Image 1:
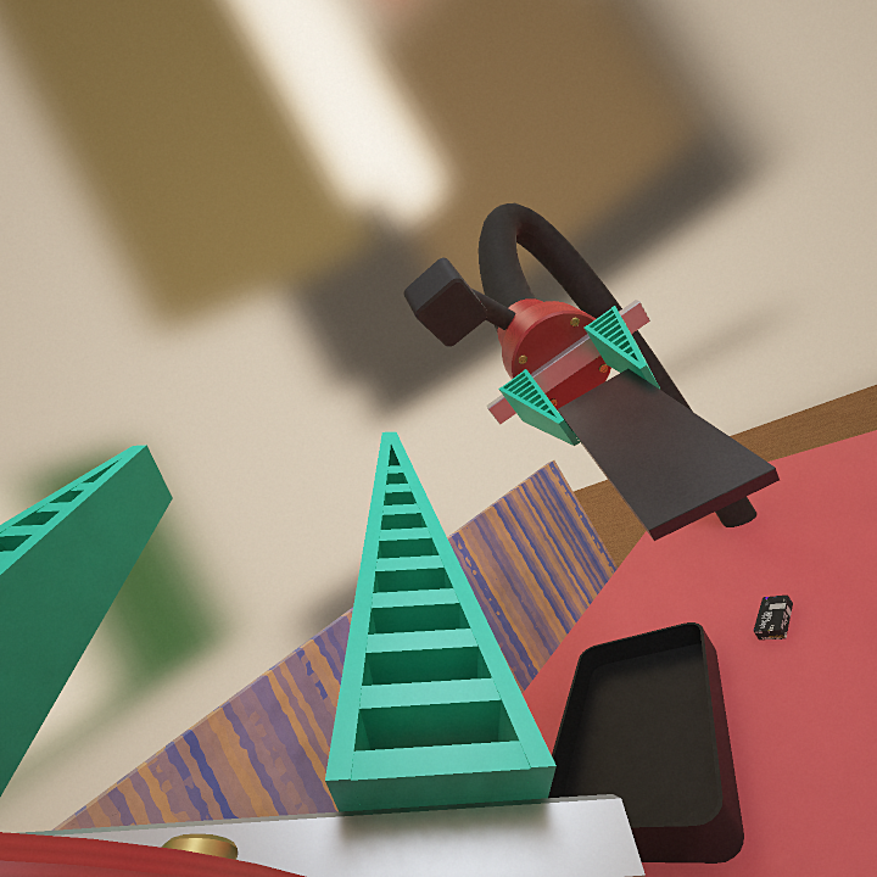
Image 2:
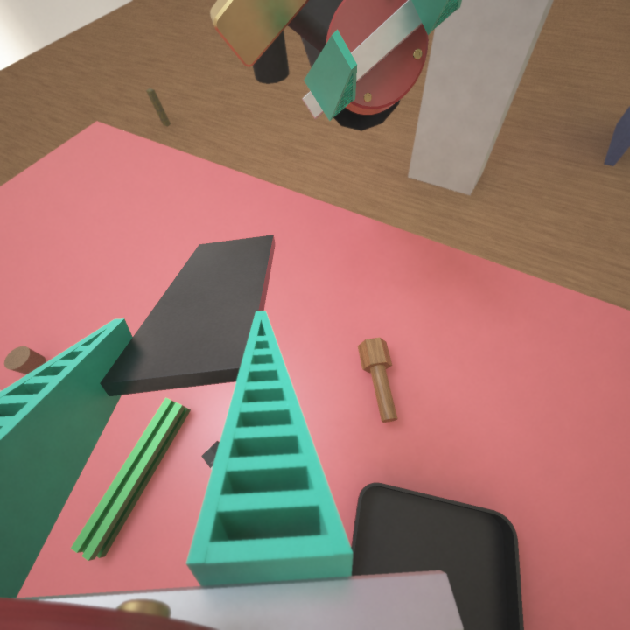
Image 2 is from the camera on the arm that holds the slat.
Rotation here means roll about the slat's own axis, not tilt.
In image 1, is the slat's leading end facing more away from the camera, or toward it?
toward

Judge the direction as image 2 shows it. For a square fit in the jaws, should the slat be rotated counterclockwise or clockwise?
clockwise
